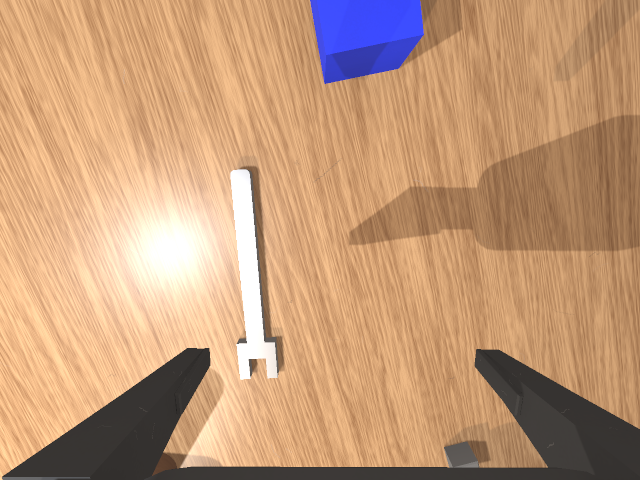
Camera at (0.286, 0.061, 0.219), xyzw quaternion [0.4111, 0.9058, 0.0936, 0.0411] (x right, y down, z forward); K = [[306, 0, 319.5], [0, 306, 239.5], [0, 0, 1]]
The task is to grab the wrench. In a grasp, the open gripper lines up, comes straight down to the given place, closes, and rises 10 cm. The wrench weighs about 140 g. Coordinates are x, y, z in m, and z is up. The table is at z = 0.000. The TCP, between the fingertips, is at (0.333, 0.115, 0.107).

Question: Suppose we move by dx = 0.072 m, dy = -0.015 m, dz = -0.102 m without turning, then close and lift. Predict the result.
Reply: It's held firmly, and lifts cleanly.

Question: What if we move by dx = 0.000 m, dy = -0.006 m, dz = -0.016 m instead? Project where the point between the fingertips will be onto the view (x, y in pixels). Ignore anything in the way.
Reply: (330, 327)

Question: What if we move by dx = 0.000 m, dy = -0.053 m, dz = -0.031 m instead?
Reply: (256, 254)
